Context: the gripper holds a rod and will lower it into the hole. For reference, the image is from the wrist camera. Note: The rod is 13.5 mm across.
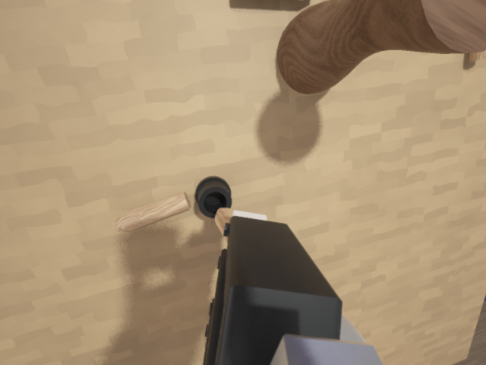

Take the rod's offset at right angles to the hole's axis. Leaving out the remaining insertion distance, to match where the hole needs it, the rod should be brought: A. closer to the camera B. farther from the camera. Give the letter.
A
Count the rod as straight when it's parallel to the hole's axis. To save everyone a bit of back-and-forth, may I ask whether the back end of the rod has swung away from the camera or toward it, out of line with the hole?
Away
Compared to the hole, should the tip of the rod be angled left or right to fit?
Right.
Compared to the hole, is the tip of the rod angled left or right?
Left.
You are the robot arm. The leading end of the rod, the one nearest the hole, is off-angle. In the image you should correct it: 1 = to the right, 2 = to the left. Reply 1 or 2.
1
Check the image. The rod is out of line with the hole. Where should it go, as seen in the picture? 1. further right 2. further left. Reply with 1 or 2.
2
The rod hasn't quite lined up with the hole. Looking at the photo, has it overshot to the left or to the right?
It has overshot to the right.
